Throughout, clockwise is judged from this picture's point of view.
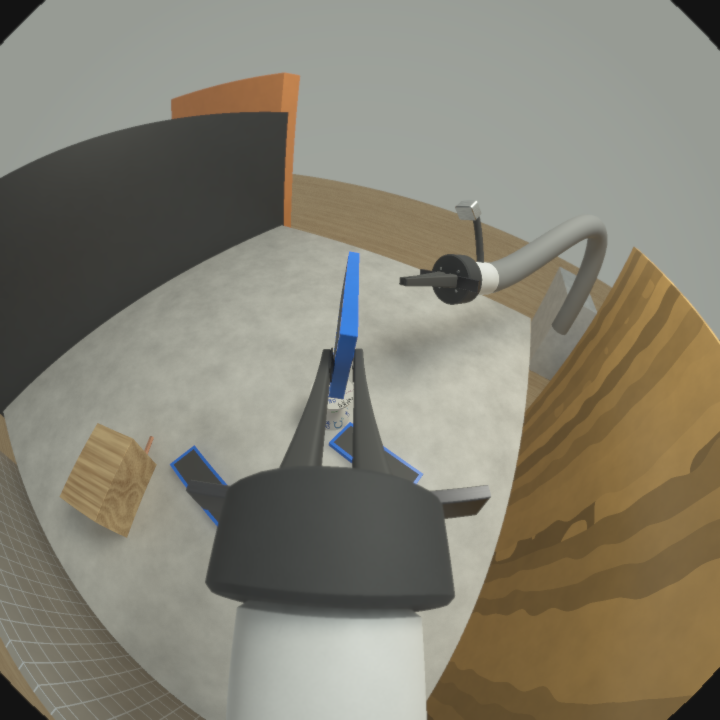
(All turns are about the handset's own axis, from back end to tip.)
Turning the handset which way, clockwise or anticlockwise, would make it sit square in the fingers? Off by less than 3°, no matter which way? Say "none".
anticlockwise
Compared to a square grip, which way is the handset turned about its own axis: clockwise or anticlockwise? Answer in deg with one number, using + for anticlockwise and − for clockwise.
-11.3
